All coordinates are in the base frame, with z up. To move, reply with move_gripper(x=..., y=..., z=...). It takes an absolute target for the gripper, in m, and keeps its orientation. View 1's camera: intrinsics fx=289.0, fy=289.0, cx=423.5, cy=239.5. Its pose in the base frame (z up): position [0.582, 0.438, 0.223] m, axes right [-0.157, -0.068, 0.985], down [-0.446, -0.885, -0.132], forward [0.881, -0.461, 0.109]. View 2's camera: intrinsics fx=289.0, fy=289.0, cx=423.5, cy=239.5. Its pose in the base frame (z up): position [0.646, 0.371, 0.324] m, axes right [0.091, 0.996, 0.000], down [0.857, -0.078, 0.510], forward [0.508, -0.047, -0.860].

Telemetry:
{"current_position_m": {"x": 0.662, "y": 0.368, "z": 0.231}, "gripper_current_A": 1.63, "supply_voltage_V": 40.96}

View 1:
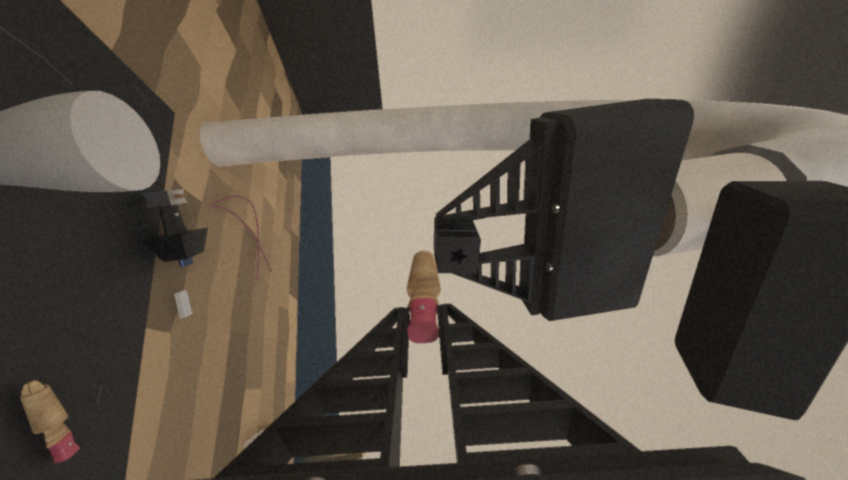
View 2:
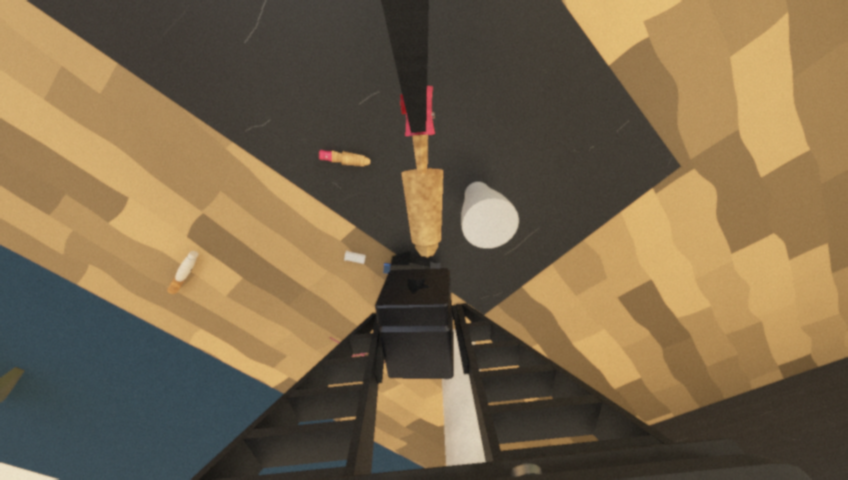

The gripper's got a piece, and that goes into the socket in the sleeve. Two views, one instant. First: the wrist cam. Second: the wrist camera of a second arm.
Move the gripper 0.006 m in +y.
move_gripper(x=0.662, y=0.374, z=0.231)
